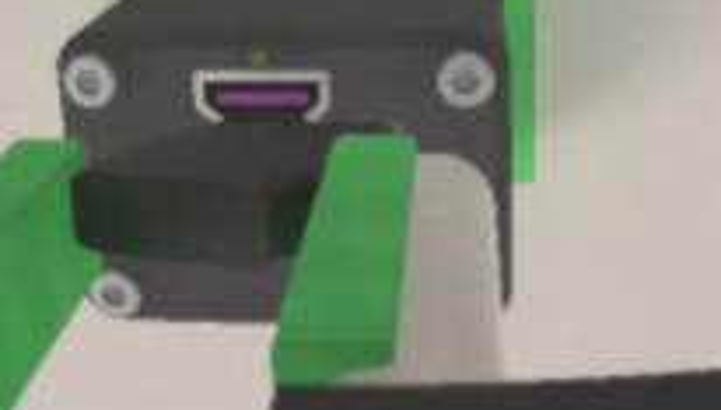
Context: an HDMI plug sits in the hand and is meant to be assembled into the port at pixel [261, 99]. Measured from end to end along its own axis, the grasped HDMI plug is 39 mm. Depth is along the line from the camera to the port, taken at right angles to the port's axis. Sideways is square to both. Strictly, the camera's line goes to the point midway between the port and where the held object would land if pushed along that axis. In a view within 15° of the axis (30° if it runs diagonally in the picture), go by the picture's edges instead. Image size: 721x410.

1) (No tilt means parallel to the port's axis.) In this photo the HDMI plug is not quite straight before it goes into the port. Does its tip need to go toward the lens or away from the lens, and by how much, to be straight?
Toward the lens, 2°
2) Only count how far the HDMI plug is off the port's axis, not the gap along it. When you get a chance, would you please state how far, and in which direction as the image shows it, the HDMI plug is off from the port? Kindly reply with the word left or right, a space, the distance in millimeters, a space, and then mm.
right 10.3 mm
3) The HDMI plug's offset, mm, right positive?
10.3 mm
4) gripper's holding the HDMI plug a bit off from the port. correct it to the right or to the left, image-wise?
to the left
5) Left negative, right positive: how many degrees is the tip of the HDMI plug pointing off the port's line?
18°
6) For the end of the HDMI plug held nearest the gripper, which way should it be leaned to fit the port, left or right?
right
